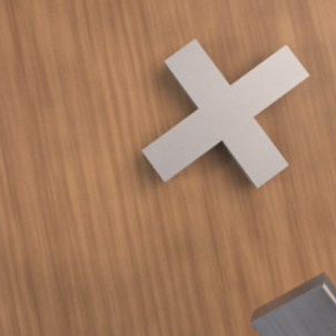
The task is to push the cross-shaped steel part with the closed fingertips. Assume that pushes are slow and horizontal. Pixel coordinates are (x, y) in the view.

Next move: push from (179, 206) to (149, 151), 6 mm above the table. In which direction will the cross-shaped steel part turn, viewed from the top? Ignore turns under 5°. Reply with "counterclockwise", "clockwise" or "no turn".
clockwise
